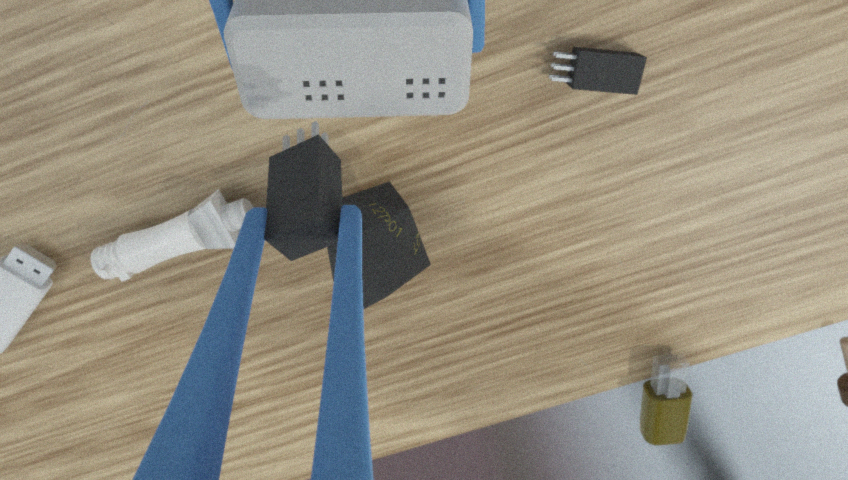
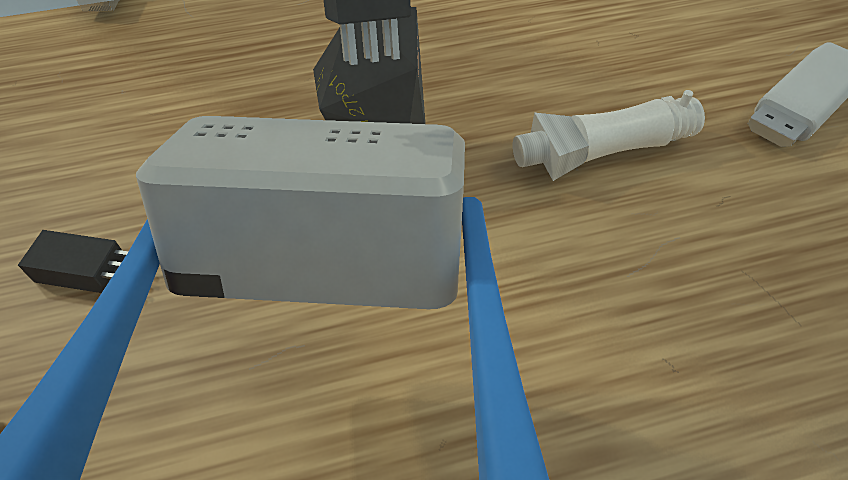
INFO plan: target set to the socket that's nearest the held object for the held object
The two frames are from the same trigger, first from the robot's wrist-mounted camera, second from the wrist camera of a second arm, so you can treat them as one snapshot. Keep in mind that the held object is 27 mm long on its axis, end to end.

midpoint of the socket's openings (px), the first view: (323, 91)
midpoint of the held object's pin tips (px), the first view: (305, 135)
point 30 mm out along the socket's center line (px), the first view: (311, 184)
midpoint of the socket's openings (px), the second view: (353, 135)
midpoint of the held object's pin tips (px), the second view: (371, 59)
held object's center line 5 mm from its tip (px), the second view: (368, 26)
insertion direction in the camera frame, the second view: [-0.01, 0.84, 0.54]
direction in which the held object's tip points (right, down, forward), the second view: [0.05, 0.89, 0.46]
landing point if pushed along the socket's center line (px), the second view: (373, 130)
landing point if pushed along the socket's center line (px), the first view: (310, 101)
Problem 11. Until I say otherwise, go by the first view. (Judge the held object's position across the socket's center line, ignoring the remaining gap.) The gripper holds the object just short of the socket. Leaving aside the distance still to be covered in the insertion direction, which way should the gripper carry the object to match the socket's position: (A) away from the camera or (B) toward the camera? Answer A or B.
B
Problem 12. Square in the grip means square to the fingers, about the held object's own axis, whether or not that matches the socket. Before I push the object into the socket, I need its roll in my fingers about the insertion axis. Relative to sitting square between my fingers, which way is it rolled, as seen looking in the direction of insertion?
Counterclockwise
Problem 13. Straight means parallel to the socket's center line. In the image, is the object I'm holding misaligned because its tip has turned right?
No
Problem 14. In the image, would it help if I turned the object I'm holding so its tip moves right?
Yes
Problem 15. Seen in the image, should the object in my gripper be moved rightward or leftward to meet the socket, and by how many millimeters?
Rightward, 2.3 mm
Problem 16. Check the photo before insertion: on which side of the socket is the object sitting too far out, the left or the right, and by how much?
The left, 2.3 mm
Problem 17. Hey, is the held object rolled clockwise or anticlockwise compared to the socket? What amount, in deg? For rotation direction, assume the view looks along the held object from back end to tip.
26° anticlockwise
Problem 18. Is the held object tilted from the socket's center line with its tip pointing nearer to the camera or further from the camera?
nearer
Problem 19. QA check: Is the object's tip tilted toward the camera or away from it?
The tip is tilted 4° toward the camera.
